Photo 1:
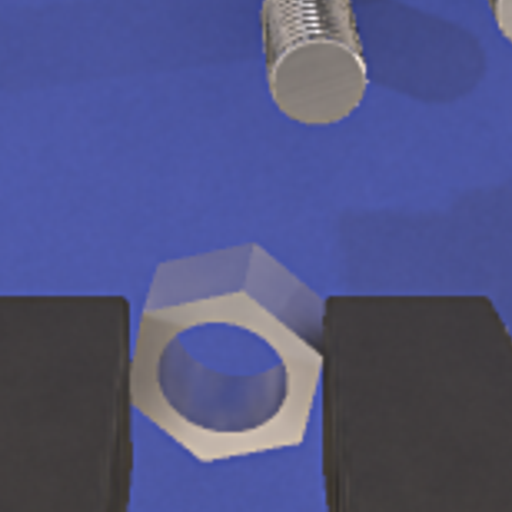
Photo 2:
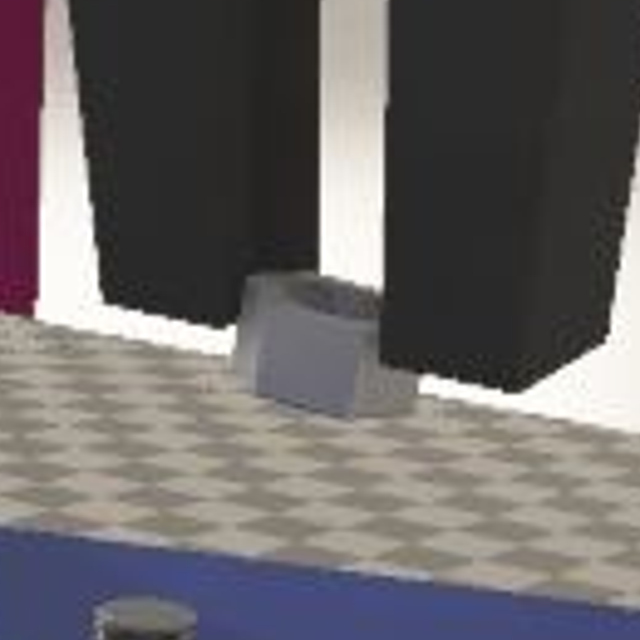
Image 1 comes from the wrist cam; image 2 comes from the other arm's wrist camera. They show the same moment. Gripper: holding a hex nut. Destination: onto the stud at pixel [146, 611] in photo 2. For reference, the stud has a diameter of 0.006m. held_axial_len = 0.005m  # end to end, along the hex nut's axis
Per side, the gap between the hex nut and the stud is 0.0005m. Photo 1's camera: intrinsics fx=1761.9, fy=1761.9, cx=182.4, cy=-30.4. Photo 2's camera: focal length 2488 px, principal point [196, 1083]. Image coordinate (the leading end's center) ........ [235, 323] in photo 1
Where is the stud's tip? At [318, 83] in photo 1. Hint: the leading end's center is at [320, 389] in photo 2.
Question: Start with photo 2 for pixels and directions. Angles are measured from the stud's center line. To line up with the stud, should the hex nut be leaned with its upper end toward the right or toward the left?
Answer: Its upper end should be leaned toward the left.
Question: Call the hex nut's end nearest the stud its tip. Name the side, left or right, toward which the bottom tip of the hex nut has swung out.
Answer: left
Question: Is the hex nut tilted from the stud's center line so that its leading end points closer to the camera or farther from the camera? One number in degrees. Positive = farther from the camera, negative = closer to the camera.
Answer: 6
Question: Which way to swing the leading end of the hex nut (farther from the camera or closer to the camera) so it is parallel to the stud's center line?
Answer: Closer
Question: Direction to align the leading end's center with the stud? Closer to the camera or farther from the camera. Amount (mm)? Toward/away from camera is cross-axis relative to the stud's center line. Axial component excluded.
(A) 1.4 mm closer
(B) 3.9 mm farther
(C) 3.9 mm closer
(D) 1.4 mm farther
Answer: C
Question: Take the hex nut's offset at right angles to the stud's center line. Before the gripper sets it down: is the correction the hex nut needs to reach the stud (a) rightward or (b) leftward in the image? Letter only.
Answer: b
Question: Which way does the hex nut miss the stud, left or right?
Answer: right
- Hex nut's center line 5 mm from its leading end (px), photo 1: [222, 377]
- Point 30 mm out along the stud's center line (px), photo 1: [375, 393]
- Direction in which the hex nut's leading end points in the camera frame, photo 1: [0.16, -0.38, 0.91]
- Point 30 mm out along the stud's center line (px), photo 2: [172, 51]
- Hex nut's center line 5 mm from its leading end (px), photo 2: [339, 302]
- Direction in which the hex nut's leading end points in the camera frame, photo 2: [-0.18, 0.83, 0.53]
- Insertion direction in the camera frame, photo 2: [-0.05, 0.89, 0.44]
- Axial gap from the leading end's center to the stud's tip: 12.4 mm
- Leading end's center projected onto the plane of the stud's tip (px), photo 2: [304, 602]
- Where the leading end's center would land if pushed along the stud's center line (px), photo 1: [227, 206]
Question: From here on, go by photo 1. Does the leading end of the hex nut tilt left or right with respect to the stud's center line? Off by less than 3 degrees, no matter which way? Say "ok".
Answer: Right
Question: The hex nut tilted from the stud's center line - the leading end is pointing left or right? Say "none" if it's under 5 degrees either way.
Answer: Right
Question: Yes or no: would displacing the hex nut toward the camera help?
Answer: Yes
